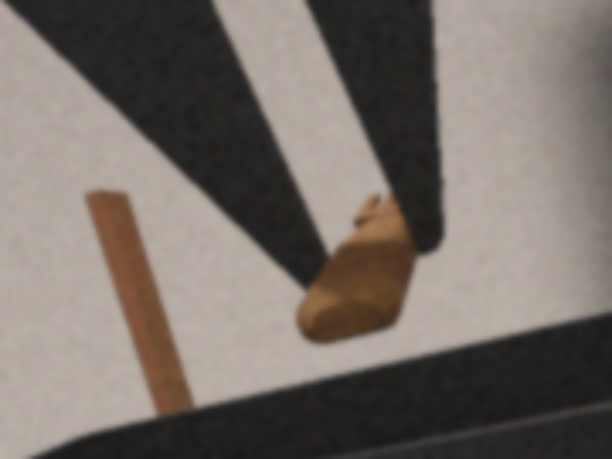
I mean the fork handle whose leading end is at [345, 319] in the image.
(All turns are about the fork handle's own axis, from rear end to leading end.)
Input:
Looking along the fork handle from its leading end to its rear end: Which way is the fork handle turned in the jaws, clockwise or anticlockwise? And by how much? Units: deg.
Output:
Clockwise, 11°
